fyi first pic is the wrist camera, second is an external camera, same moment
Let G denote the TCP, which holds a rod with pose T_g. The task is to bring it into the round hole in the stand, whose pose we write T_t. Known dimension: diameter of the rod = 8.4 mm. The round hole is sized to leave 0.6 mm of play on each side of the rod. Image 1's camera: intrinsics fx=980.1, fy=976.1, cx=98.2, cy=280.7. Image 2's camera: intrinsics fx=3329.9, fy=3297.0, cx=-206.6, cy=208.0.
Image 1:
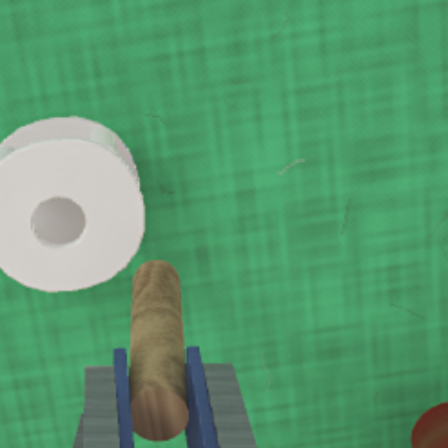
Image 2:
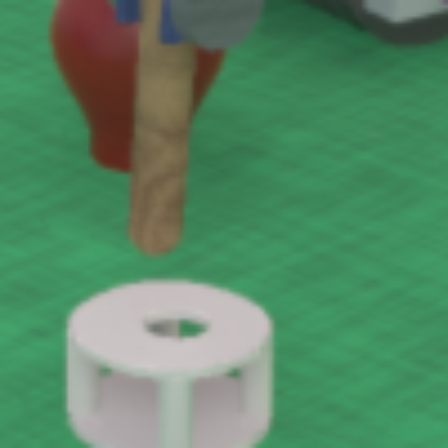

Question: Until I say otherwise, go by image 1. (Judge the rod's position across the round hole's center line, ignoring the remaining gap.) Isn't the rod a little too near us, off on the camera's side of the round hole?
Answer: No

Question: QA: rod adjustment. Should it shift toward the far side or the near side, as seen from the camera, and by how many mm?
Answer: Near side, 10 mm

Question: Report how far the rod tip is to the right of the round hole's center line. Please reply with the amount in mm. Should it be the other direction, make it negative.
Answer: +17

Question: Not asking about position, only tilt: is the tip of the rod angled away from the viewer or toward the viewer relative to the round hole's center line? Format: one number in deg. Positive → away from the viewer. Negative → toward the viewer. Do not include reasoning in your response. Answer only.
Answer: 0

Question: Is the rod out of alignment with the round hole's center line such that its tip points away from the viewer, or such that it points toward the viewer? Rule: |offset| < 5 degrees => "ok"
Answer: ok
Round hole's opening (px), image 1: (59, 223)
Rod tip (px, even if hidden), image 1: (156, 273)
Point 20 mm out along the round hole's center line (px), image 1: (57, 265)
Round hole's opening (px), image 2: (176, 322)
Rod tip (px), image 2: (154, 251)
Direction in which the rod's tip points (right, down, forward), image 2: [-0.01, 0.89, 0.46]
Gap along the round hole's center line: 3 mm
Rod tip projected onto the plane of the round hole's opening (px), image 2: (153, 267)
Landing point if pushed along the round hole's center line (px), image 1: (155, 268)
